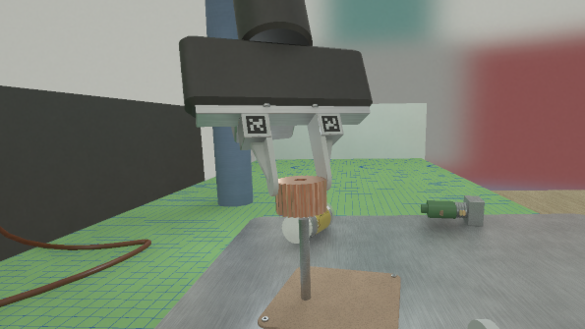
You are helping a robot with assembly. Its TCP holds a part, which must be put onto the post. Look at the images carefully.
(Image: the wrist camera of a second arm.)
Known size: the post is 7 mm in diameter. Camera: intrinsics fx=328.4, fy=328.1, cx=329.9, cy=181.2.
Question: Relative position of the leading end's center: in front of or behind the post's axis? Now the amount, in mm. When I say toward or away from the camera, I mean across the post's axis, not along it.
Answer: Hard to tell from this view: probably between 5.0 mm in front and 5.0 mm behind. A closer look or another angle would help.
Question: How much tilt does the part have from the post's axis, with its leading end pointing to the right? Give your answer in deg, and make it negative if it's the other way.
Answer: 1
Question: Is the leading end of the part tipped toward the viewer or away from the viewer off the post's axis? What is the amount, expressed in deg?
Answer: Away, 1 degree
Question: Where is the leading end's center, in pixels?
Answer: (301, 210)
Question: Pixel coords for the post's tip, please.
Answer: (303, 218)
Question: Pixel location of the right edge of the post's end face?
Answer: (308, 218)
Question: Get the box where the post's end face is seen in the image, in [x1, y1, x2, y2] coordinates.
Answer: [298, 217, 308, 220]
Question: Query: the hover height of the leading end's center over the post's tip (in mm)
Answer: 5.4 mm
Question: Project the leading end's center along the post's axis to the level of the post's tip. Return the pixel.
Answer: (302, 218)
